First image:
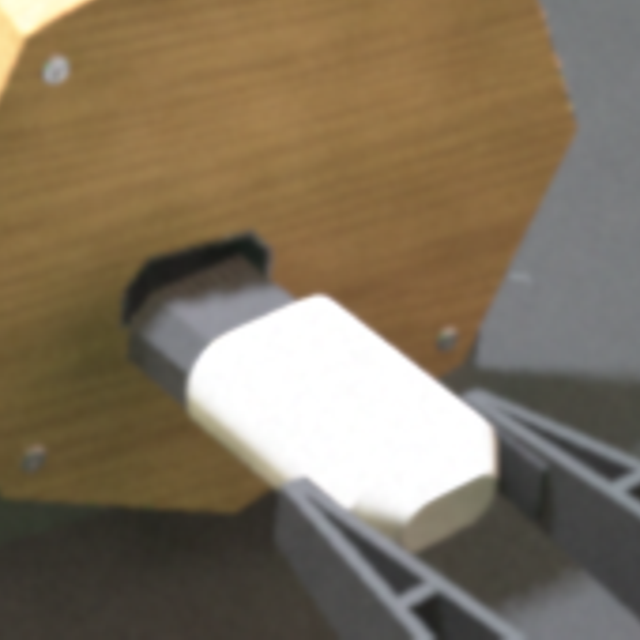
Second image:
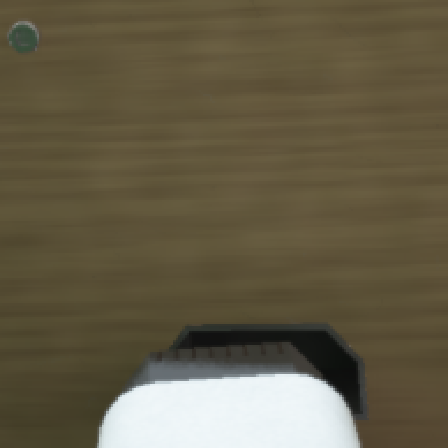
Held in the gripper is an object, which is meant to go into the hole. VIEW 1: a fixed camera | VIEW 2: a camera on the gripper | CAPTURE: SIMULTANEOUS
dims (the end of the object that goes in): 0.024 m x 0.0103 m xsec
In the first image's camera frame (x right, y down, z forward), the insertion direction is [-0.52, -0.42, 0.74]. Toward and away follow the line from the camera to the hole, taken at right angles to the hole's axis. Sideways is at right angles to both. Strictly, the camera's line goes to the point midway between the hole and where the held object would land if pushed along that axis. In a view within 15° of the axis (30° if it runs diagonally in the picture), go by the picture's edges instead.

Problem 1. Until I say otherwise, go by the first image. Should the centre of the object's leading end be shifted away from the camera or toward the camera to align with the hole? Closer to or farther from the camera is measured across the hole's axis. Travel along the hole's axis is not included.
Away
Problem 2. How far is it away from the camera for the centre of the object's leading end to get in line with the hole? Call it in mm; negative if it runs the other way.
2
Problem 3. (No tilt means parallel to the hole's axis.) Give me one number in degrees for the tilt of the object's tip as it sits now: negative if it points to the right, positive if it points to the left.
+9°
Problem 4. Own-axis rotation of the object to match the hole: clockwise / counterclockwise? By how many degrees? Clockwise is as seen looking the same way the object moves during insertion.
0°
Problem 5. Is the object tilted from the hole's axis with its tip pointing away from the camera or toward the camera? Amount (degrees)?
7° toward
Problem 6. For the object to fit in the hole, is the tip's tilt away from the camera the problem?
No
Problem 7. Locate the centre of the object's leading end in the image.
(191, 302)
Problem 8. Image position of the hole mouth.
(198, 276)
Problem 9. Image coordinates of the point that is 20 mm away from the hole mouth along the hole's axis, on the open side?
(260, 350)
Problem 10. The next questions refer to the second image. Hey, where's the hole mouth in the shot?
(260, 371)
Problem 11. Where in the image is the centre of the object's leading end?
(222, 387)
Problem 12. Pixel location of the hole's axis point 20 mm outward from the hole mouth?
(234, 434)
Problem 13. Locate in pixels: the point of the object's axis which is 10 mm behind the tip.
(225, 419)
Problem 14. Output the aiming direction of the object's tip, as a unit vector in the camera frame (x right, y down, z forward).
[0.04, -0.06, 1.00]
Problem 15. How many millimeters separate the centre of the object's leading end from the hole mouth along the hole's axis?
5 mm
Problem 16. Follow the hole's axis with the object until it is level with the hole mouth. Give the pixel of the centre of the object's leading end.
(229, 372)
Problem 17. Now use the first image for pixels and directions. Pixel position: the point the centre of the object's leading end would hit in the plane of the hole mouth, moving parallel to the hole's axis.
(175, 282)
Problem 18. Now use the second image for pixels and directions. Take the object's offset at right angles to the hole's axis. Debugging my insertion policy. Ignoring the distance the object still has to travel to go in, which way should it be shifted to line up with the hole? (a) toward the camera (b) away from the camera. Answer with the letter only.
a
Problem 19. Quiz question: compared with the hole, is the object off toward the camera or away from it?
Away from it
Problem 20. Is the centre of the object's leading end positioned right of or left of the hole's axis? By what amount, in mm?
3 mm left
